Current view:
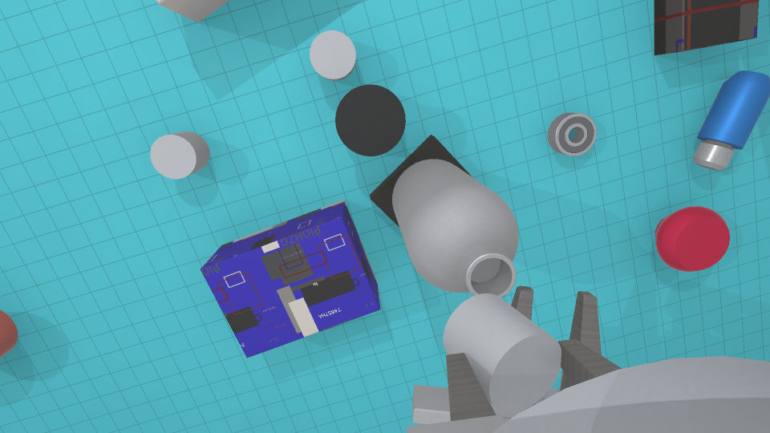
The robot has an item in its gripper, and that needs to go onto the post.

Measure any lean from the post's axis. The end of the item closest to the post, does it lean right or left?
It leans left.

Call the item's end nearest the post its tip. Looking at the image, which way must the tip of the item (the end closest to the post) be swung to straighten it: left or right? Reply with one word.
right

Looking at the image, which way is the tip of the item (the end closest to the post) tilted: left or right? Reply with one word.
left

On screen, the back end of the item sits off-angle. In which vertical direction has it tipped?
Down

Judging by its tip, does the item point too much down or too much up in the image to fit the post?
up

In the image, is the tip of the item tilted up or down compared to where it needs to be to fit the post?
up

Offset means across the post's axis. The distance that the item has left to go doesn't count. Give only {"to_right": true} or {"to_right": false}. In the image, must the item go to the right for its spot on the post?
{"to_right": true}

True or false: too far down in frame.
True

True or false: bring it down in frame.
False
